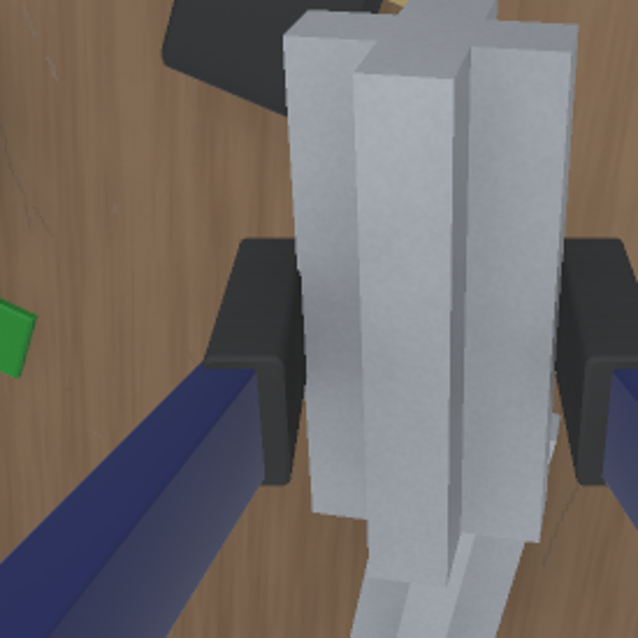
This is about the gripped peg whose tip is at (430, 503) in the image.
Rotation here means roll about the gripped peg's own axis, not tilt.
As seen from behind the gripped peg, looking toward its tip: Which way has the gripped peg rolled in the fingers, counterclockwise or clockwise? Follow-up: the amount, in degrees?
clockwise, 11.4 degrees

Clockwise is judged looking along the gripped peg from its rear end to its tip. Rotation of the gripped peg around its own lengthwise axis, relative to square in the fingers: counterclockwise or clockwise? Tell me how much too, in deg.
clockwise, 11.4 degrees

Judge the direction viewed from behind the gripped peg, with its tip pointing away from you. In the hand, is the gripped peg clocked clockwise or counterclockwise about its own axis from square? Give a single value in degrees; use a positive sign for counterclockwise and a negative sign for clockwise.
-11.4
